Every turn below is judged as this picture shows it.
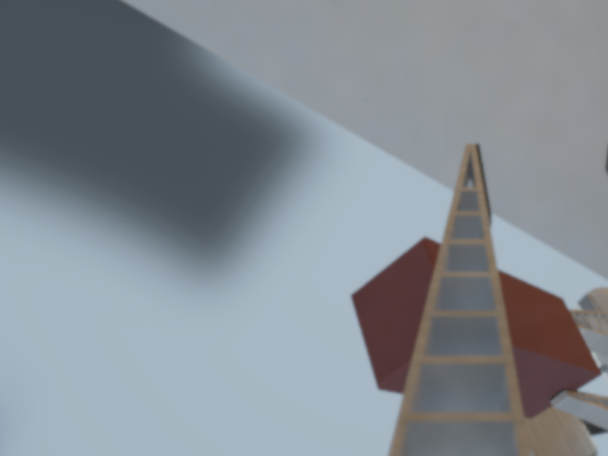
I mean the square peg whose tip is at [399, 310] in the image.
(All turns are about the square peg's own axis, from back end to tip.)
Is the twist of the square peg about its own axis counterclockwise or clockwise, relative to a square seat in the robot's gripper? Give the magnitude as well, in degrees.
Clockwise, 5 degrees
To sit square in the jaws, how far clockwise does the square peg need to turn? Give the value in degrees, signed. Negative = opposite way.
-5
